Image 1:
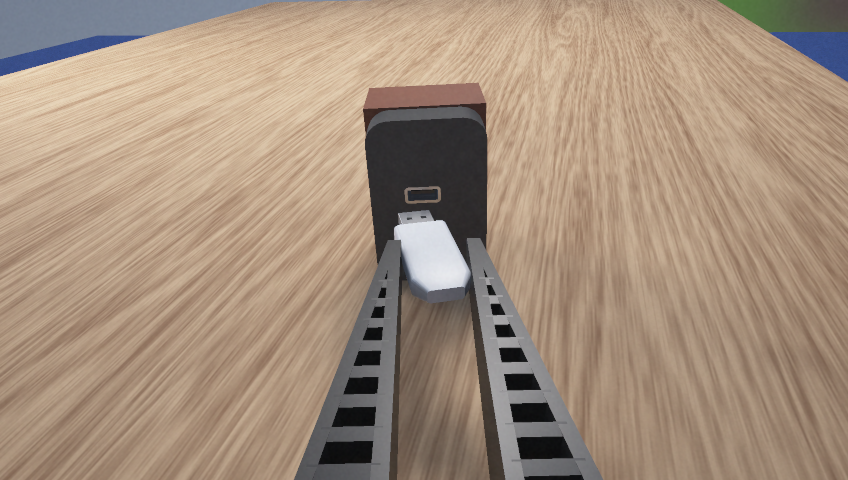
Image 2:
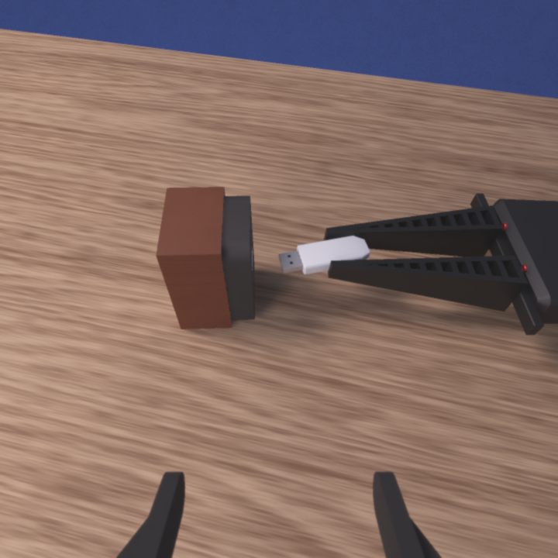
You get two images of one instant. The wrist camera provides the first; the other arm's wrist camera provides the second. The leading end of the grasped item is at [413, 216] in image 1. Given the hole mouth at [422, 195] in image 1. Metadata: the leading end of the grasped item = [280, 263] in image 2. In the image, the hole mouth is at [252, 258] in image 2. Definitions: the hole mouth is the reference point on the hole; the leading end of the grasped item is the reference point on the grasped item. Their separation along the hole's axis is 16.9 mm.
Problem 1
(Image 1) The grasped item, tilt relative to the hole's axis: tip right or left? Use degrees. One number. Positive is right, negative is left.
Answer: -10.8
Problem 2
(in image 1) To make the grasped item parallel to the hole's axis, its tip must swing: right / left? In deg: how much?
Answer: Right, 10.8°
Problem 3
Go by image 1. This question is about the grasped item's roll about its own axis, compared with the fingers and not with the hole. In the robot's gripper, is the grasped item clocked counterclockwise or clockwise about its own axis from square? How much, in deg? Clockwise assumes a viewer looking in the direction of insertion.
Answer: Counterclockwise, 0.1°
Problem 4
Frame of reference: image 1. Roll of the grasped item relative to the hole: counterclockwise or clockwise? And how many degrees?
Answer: Clockwise, 1.6°
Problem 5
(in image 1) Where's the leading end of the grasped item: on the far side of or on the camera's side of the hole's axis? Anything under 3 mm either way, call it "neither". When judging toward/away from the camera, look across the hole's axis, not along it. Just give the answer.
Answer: neither
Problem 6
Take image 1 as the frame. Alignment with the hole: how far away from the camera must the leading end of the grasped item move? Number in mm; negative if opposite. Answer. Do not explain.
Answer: -1.1
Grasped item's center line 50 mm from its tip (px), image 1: [443, 289]
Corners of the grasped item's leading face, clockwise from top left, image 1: [398, 212], [429, 209], [429, 220], [398, 223]
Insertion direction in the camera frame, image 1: [-0.01, -0.49, 0.87]
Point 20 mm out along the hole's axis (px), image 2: [285, 257]
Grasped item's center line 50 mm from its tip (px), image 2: [361, 249]
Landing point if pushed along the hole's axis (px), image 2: [252, 264]
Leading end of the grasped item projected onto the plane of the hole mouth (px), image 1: [414, 197]
